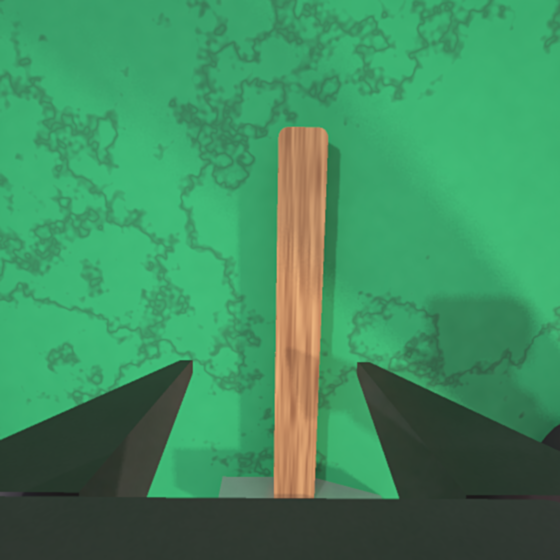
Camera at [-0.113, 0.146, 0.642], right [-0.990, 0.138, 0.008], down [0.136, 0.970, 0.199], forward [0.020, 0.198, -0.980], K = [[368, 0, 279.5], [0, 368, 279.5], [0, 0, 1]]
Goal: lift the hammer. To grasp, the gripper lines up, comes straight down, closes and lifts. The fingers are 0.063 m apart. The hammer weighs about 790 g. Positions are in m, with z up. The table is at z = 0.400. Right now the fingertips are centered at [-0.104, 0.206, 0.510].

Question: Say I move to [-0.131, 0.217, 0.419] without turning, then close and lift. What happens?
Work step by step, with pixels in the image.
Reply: Open fingertips: [270, 313] and [370, 314]
Their height above the table: 0.019 m
Way in: clear.
The fingers overlap it by 0.004 m from their tips.
Width at the pads: 0.027 m
Once gripped, the pads press on it about 5° from head-on.
Weight: about 790 g
Center of mass: [288, 491], 0.133 m horizontally from the middle of where it's gripped
That's more twist than the pads can resist.
Answer: It swings in the fingers, since they grip too far from its center of mass.
